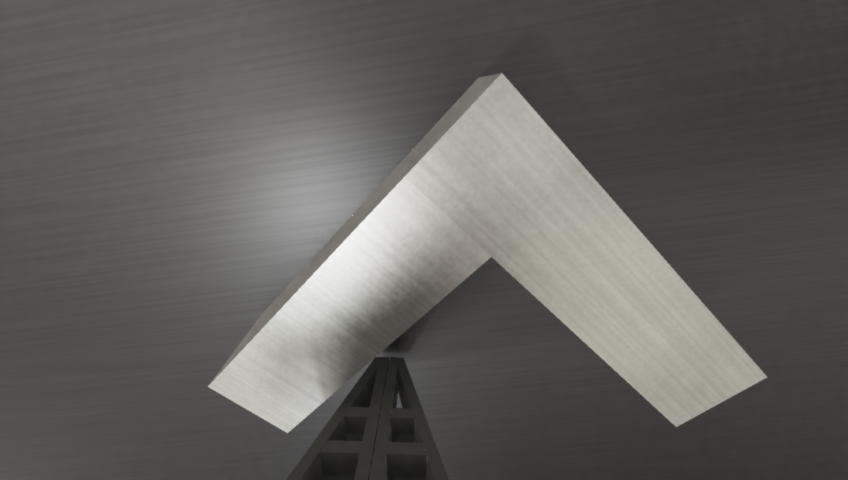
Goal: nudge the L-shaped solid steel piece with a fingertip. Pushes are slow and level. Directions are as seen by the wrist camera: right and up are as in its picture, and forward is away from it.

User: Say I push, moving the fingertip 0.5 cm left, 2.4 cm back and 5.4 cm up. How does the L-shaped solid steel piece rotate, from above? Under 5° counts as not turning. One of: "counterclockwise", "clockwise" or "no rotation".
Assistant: clockwise

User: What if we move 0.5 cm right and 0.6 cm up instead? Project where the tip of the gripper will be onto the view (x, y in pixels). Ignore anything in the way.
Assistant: [406, 347]
